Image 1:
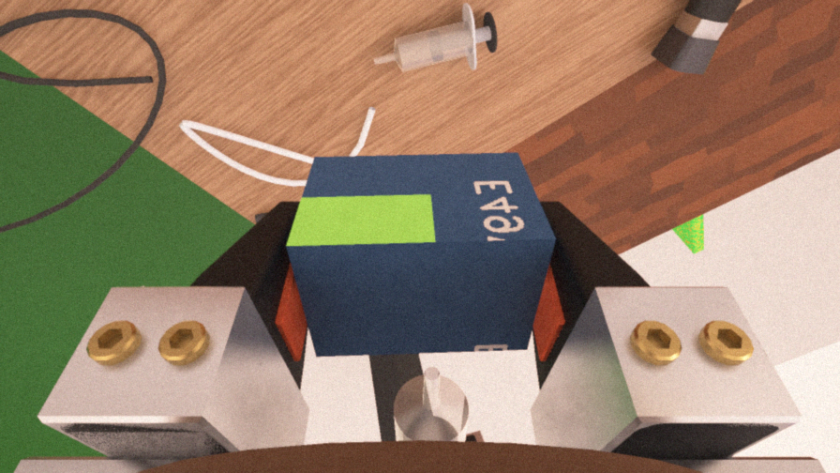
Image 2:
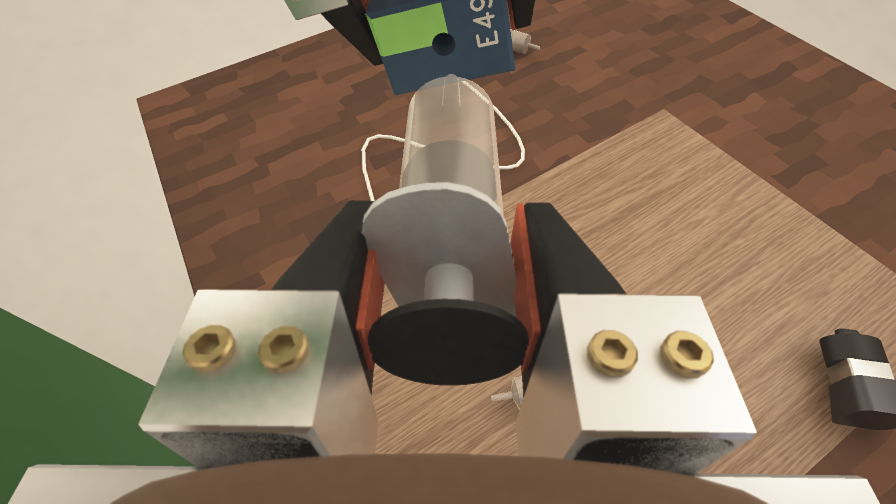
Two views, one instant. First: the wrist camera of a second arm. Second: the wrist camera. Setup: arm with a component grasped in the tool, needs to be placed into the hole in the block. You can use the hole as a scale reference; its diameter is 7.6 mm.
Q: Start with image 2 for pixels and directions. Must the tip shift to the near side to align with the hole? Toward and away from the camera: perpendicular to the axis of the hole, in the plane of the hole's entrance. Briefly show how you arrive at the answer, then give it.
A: Image 2: tip at [451, 80], hole at [443, 44]
Image 1: tip at [431, 373], hole at [419, 305]
Let g be the gap along the axis, d the offset away from image 2's camera, and s the offset to the right in image 2
s ≈ 2.6 mm
In image 2 it looks 9.2 mm out along the axis: 0.43 g + 0.9 d - 0.02 s = 9.2
In image 1 it looks 17.9 mm out along the axis: 0.66 g - 0.72 d - 0.21 s = 17.9
Solving: g = 25.7 mm, d = -2.0 mm
Final answer: No
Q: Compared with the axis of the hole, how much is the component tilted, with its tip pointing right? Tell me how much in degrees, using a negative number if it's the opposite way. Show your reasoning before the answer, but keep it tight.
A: Tip at [451, 80]
50 mm back along its center line: [450, 204]
If it were straight, that would be at [450, 204]
The difference has a component of 0.0 px right
At about 4.71 px/mm, that's 0.0 / 4.71 = 0.0 mm
Its back end leans asin(0.0 / 50) = 0° that way
Final answer: 0
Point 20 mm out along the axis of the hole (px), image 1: [420, 356]
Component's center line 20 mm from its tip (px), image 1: [431, 411]
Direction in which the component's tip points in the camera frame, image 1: [-0.01, -0.77, -0.64]
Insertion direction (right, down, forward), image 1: [-0.01, -0.77, -0.64]
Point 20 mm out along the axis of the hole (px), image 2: [442, 76]
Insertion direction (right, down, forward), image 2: [0.01, -0.77, 0.64]
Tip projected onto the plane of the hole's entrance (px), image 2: [451, 38]
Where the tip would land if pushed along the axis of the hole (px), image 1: [433, 309]
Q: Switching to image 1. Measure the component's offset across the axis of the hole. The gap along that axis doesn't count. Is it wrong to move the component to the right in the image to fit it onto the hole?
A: Yes
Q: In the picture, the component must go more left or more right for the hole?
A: More left
